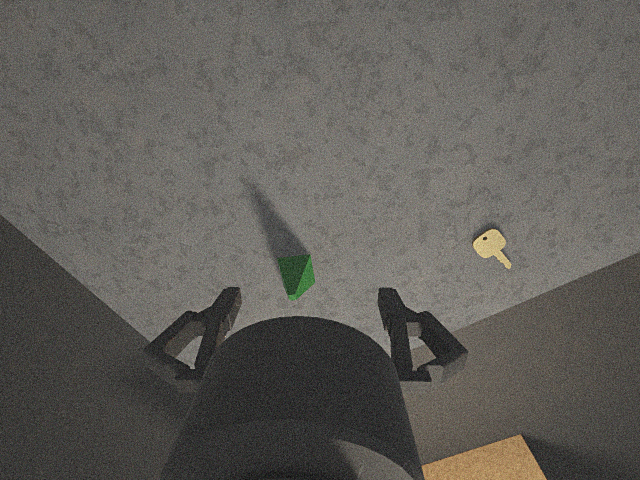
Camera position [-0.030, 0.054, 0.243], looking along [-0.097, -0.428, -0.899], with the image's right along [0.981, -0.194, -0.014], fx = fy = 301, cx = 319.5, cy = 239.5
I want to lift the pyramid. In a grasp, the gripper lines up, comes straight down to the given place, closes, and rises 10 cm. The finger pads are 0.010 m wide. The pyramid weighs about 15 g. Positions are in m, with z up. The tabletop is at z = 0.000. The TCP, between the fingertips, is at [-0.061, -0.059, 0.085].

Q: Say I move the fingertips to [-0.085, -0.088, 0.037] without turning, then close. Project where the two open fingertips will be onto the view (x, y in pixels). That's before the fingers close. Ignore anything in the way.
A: [239, 293] and [344, 293]

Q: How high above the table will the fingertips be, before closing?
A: 0.037 m

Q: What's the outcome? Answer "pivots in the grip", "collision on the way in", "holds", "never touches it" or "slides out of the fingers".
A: holds

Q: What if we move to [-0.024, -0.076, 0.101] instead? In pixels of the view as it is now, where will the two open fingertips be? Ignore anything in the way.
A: [301, 324] and [446, 325]

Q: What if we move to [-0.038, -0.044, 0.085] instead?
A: [269, 269] and [412, 269]

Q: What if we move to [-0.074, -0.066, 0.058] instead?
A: [237, 283] and [356, 283]

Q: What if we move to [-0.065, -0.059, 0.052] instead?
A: [247, 269] and [365, 269]
